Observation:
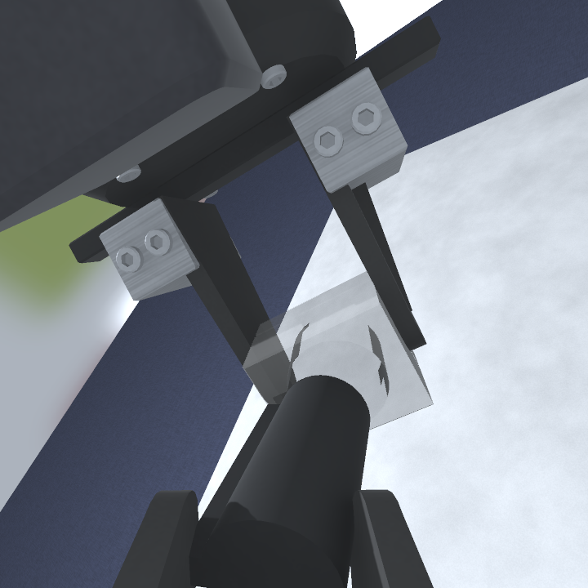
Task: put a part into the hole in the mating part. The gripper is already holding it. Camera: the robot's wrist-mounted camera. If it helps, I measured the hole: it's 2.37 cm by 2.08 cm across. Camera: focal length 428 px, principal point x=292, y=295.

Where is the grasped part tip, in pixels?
x=325, y=415
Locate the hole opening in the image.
x=337, y=386
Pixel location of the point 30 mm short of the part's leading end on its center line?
x=287, y=531
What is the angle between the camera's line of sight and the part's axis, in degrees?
33.2 degrees
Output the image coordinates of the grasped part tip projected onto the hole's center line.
x=337, y=392
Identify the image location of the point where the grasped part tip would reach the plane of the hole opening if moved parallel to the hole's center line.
x=325, y=409
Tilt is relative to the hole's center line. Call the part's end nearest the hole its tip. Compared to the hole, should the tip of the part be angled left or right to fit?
Left.
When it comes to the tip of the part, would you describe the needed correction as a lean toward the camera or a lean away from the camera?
Toward
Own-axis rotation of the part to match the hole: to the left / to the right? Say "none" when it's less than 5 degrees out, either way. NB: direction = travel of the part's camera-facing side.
Left
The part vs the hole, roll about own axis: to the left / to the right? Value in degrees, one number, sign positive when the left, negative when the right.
-22.2
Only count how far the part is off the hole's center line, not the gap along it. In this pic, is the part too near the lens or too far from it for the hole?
Too far
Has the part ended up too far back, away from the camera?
Yes
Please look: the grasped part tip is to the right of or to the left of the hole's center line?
Left
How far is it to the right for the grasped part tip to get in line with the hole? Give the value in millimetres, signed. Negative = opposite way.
2.4
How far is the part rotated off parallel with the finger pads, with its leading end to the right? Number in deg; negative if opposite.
15.9
